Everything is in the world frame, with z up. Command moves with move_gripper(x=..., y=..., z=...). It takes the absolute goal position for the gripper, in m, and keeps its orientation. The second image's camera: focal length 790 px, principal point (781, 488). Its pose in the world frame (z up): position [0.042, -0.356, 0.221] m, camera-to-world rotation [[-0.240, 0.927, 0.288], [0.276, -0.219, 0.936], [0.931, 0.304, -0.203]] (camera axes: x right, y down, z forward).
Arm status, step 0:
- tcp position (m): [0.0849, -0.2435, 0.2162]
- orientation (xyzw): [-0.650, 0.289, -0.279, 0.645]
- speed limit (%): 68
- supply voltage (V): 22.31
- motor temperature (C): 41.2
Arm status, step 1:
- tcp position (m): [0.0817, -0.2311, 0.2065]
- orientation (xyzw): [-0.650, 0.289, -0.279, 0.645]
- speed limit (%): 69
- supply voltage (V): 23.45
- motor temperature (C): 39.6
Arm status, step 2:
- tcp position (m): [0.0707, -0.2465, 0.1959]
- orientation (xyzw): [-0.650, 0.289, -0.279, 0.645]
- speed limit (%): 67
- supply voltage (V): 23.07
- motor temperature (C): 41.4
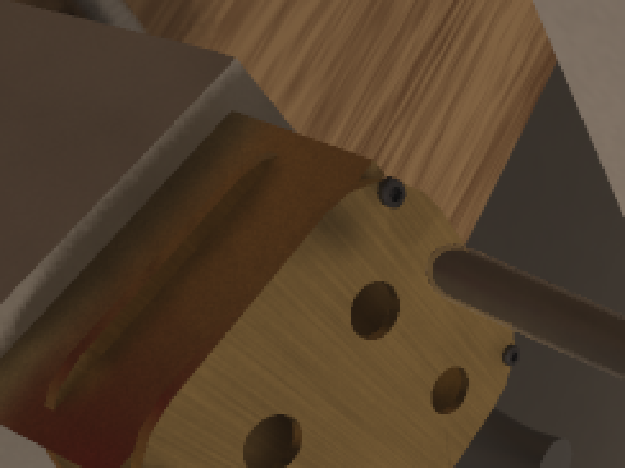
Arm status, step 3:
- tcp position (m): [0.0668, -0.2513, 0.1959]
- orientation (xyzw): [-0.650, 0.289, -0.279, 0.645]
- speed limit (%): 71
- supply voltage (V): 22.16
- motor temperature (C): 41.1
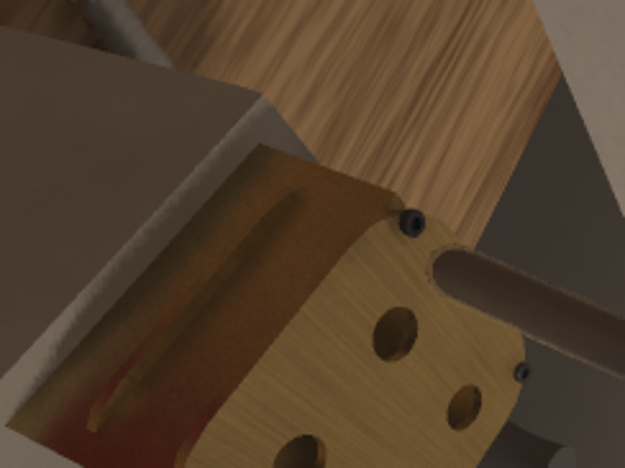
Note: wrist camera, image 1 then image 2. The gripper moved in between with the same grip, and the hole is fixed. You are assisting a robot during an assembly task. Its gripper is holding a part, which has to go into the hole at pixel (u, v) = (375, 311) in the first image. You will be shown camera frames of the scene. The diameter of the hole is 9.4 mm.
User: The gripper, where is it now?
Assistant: [0.0668, -0.2513, 0.1959]
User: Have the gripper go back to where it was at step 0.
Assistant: move_gripper(x=0.0849, y=-0.2435, z=0.2162)
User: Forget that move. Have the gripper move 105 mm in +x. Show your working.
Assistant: Now at [0.0668, -0.2513, 0.1959]
Move by [0.1050, 0.0000, 0.0000]
x: 0.0668 + 0.1050 = 0.1718
y: -0.2513 + 0.0000 = -0.2513
z: 0.1959 + 0.0000 = 0.1959
So: move_gripper(x=0.1718, y=-0.2513, z=0.1959)
